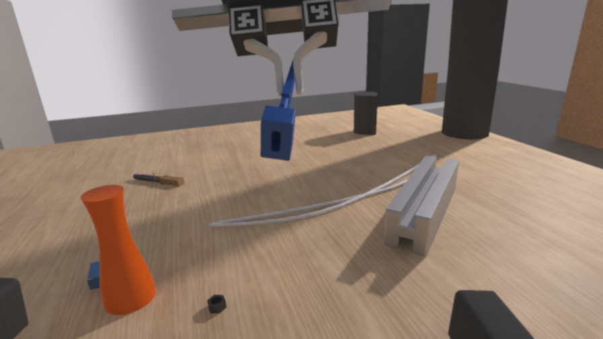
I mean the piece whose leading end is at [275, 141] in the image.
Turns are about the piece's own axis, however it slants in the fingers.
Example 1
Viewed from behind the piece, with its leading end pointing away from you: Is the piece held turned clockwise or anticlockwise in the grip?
Anticlockwise
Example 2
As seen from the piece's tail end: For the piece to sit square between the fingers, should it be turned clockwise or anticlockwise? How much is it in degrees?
9° clockwise
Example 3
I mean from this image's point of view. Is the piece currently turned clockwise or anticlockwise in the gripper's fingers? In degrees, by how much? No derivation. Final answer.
9° clockwise
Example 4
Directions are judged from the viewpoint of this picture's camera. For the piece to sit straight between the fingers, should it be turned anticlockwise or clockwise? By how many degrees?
9° anticlockwise
